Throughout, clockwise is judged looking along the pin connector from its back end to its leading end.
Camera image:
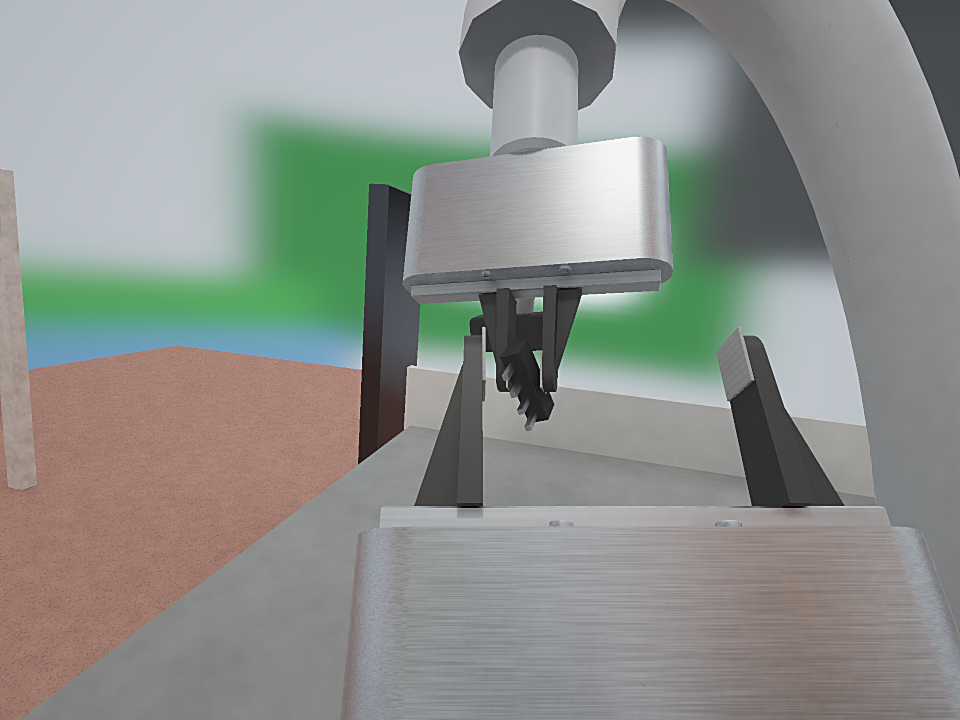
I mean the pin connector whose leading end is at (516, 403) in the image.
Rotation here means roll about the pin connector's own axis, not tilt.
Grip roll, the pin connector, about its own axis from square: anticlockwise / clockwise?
Clockwise
